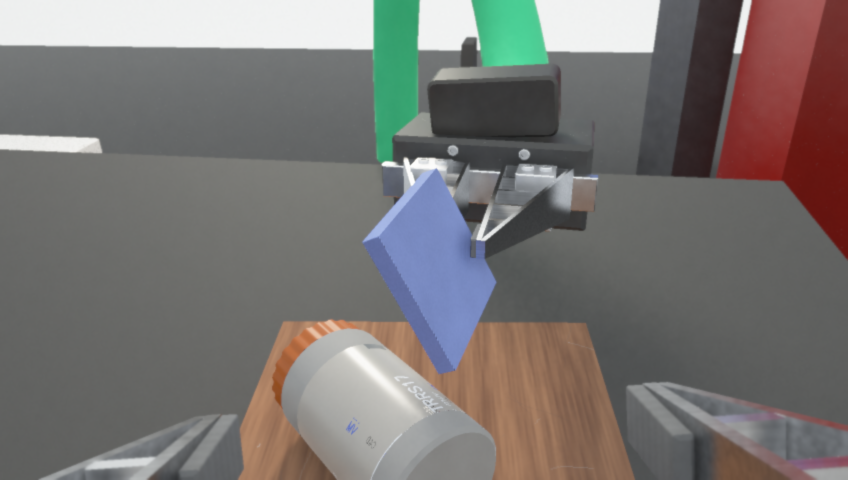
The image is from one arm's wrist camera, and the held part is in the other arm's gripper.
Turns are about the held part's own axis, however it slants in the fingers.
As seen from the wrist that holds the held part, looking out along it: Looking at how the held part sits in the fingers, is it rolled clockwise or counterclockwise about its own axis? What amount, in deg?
clockwise, 27 deg
